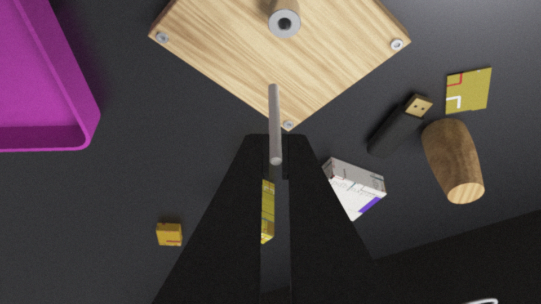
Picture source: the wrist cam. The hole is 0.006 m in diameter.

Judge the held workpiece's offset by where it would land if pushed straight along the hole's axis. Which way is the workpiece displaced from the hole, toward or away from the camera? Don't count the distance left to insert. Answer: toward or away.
away
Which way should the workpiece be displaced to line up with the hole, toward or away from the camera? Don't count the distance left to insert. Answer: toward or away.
toward
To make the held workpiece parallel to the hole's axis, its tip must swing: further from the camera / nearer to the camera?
Further
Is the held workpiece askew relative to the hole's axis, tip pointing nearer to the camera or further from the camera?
Nearer
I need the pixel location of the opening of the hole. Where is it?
(284, 24)
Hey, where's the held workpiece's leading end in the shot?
(273, 86)
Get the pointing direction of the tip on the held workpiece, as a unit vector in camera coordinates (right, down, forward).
[-0.03, -0.77, 0.63]
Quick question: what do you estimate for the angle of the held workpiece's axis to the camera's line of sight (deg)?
42
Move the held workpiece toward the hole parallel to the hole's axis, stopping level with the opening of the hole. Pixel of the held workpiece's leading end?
(273, 30)
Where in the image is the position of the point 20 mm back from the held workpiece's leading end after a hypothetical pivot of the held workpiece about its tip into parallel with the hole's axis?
(273, 121)
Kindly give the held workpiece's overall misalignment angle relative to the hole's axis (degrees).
3
